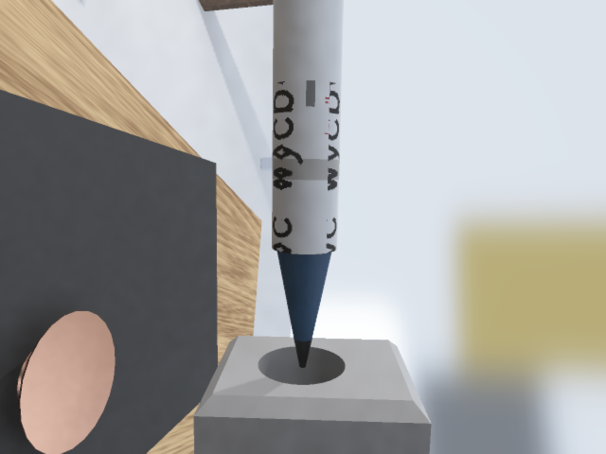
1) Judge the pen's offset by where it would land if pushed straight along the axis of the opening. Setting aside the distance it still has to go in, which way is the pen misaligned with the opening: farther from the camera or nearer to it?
Nearer
